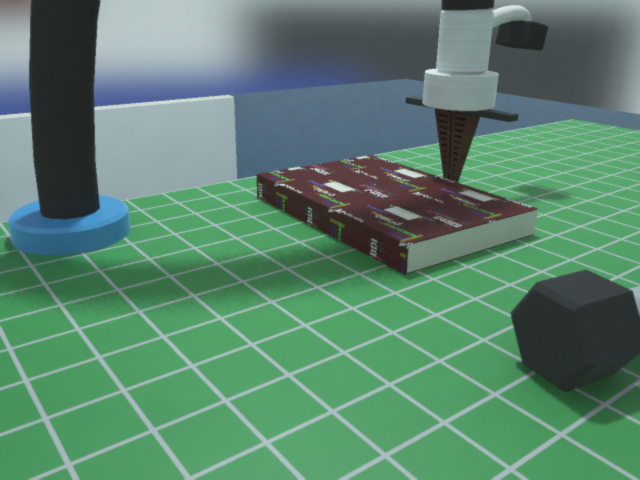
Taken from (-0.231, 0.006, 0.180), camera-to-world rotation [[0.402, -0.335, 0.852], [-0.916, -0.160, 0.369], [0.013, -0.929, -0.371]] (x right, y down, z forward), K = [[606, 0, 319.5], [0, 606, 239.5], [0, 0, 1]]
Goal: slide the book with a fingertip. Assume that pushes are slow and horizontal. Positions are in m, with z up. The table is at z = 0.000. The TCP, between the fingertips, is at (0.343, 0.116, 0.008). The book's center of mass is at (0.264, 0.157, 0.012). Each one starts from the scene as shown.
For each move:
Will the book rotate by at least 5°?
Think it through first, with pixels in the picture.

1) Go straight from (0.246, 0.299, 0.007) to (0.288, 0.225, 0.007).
Center of mass: (385, 202)
Path: (237, 191) to (326, 190)
Looking along the push, its line passes 0.054 m left of the center of mass.
Pushing on the left turns it clockwise.
Answer: Yes.

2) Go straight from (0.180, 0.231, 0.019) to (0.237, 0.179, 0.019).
Center of mass: (385, 202)
Path: (266, 210) to (351, 199)
Looking along the push, its line passes 0.003 m right of the center of mass.
That leaves almost no lever to turn it.
Answer: No.

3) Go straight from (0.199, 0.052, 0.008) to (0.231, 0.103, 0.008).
Center of mass: (385, 202)
Path: (494, 251) to (436, 227)
The line of the push goes through the center of mass.
That leaves almost no lever to turn it.
Answer: No.

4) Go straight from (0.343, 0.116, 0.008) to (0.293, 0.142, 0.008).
Center of mass: (385, 202)
Path: (450, 188) to (410, 199)
The line of the push goes through the center of mass.
That leaves almost no lever to turn it.
Answer: No.

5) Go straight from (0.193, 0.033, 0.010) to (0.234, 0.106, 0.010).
Center of mass: (385, 202)
Path: (519, 255) to (433, 222)
Looking along the push, its line passes 0.001 m left of the center of mass.
That leaves almost no lever to turn it.
Answer: No.
